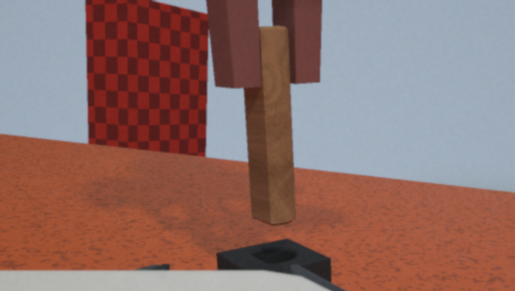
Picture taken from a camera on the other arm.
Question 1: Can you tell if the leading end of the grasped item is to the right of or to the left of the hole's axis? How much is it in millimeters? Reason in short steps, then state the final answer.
Tip at (272, 220), hole at (271, 254)
Gap along the axis ≈ 12.4 mm
Pushed straight in, it lands at (274, 254)
Its miss has a component of 2.8 px to the right
Scale that way ≈ 2.83 px/mm
Offset = 2.8 / 2.83 = 1.0 mm
Answer: right, 1.0 mm
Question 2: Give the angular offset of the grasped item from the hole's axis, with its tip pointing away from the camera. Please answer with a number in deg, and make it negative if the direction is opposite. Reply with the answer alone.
0
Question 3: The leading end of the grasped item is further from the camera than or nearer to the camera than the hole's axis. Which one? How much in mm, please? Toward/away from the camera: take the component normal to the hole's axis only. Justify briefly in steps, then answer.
Tip at (272, 220), hole at (271, 254)
Gap along the axis ≈ 12.4 mm
Pushed straight in, it lands at (274, 254)
Its miss has a component of 0.4 px further from the camera
Scale that way ≈ 0.87 px/mm
Offset = 0.4 / 0.87 = 0.5 mm
Answer: further, 0.5 mm
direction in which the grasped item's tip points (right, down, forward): [0.05, 0.96, 0.27]
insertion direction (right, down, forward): [0.05, 0.96, 0.27]
